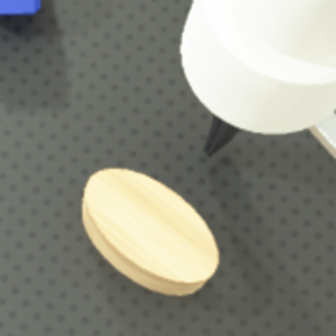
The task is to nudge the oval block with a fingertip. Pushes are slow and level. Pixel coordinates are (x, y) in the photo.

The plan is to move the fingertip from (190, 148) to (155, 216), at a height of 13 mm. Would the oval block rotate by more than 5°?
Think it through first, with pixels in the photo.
In the photo, it goes mostly down.
The center of mass is at (147, 233).
The push's line passes through the center of mass.
Pushing down, through the center of mass, slides it with almost no turn.
Answer: No
